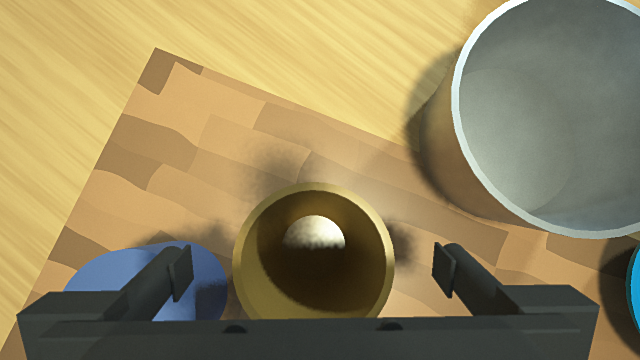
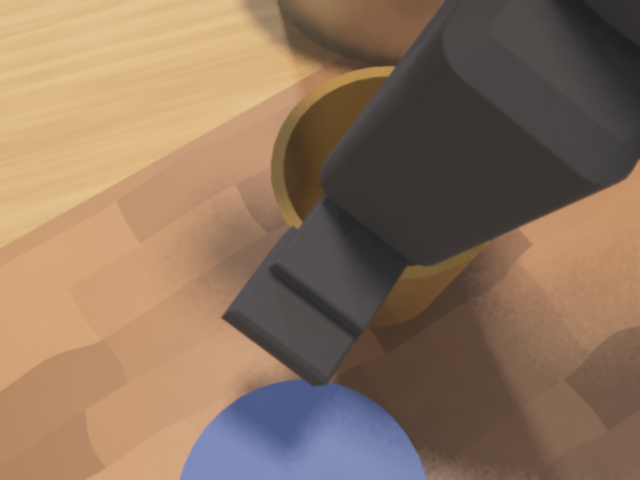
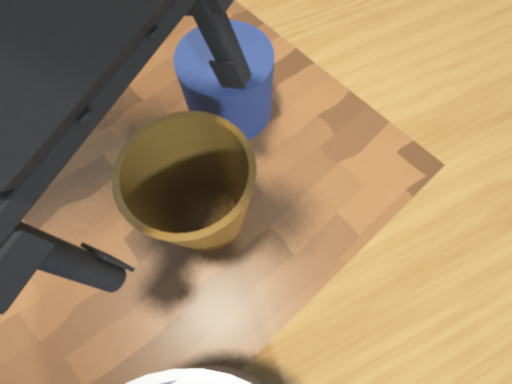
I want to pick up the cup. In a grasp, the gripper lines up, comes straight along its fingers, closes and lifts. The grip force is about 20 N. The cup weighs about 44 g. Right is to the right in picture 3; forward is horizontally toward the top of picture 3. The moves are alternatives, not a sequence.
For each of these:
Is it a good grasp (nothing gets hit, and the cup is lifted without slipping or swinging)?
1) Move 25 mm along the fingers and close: Yes
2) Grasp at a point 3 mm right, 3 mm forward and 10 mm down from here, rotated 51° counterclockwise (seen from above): Yes
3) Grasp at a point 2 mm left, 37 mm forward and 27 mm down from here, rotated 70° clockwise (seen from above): No
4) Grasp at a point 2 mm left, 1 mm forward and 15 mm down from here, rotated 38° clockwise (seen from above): Yes
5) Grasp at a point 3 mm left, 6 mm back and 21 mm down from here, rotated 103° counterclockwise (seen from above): Yes
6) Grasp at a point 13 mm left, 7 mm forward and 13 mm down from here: Yes
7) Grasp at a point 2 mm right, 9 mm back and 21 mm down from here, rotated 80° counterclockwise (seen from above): Yes
